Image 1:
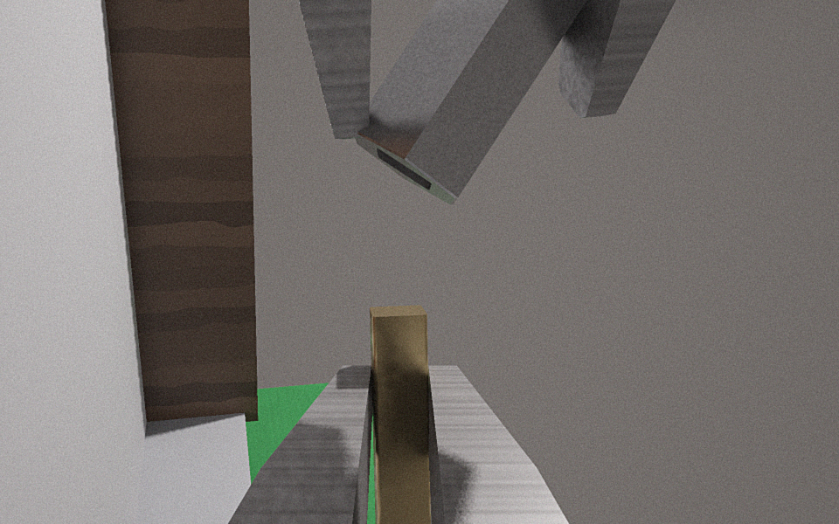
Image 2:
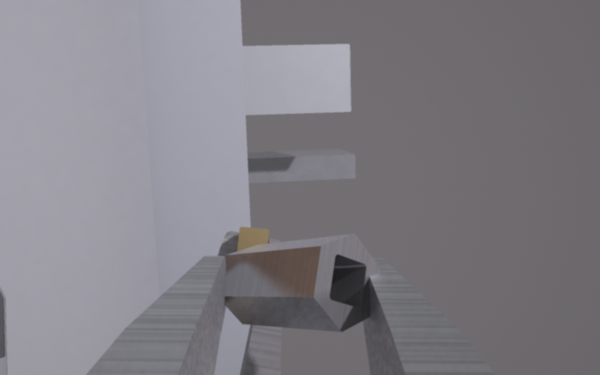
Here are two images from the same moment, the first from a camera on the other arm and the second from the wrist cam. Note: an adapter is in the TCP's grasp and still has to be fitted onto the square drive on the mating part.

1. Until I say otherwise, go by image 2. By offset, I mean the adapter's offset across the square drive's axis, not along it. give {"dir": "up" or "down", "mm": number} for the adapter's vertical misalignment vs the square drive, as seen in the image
{"dir": "down", "mm": 13.0}

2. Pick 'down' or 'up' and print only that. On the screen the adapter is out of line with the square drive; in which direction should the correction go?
up

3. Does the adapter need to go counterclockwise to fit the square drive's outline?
Yes

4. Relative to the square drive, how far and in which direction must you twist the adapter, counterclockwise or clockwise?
Twist it 8° counterclockwise.

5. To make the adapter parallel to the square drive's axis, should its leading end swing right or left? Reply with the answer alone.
Right

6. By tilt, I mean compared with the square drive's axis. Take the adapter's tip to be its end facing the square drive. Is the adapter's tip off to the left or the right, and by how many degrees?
The left, 35°

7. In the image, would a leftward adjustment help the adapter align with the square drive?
No
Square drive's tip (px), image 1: [397, 310]
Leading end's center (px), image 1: [403, 169]
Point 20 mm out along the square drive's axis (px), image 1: [395, 197]
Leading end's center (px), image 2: [249, 283]
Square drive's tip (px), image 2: [253, 242]
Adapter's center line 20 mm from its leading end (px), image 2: [296, 282]
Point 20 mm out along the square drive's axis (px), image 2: [253, 237]
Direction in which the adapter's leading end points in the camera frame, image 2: [-0.64, 0.15, 0.75]
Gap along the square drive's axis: 24.8 mm
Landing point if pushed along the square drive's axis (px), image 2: [249, 283]
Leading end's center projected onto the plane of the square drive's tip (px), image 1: [407, 325]

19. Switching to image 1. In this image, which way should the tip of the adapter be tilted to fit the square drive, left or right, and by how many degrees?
Right, 34 degrees

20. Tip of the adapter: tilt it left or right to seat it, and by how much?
Right by 34°

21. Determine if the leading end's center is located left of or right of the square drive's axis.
Right

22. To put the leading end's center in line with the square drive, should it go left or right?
Left
